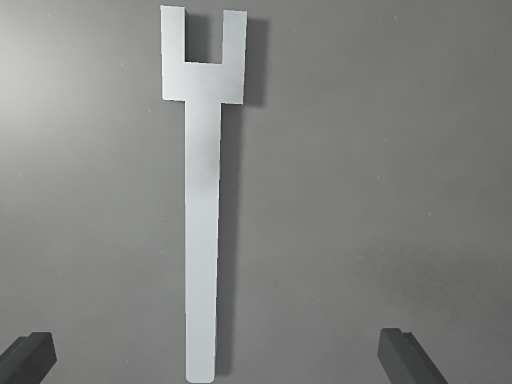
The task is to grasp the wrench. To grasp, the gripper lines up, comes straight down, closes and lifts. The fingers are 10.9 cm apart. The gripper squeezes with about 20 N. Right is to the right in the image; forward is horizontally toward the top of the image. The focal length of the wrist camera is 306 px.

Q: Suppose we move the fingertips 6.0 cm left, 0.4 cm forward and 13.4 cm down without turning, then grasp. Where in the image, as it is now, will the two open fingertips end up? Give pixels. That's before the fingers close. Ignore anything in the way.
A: (81, 209) and (227, 208)

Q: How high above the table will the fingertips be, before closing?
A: 1.0 cm

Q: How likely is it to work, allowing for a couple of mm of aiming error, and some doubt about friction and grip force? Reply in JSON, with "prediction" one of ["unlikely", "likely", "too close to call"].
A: {"prediction": "likely"}
